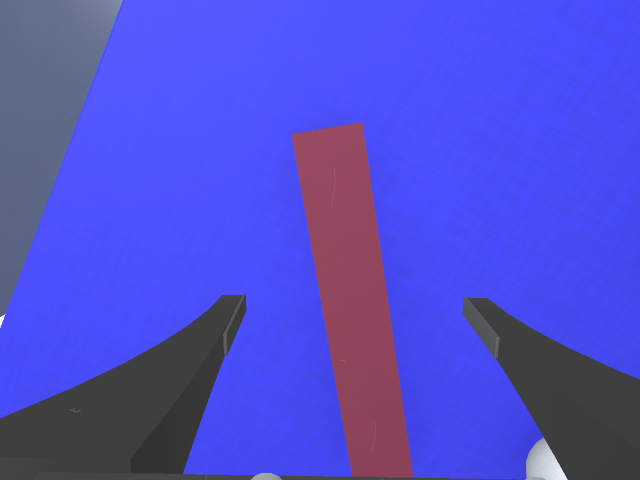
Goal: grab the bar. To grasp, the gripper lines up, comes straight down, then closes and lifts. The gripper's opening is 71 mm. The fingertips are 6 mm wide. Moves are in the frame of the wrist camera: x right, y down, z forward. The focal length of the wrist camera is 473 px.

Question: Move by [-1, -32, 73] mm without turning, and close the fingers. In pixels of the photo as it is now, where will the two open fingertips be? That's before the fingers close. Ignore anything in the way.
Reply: [268, 216] and [415, 217]

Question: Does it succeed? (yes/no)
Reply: no
